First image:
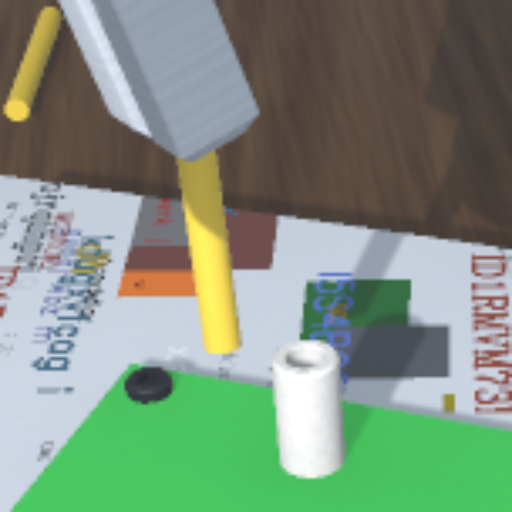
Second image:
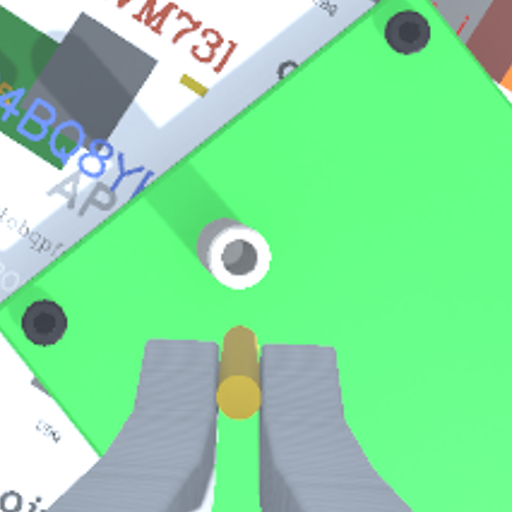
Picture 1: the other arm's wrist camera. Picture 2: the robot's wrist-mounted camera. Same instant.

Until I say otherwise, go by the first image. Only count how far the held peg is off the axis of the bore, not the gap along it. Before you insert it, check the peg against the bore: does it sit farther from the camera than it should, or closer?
Closer
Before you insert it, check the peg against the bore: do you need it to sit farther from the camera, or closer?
Farther
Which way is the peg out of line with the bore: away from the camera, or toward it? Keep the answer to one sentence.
It is out of line toward the camera.
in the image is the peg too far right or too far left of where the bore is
too far left
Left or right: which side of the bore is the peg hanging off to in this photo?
left
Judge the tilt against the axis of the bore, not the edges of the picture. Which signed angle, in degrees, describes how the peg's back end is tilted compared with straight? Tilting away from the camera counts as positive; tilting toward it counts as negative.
+8°
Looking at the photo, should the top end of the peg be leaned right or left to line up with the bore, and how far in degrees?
Right, 2°
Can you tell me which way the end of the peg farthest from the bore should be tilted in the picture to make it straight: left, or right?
Right
